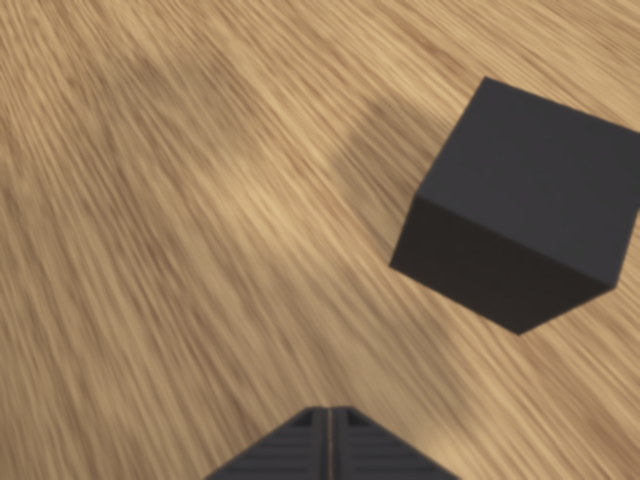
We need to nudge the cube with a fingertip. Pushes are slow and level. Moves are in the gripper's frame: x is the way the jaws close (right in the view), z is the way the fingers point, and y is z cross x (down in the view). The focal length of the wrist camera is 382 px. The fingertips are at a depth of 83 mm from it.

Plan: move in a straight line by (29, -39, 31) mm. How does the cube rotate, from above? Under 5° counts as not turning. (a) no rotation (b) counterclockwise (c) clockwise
c
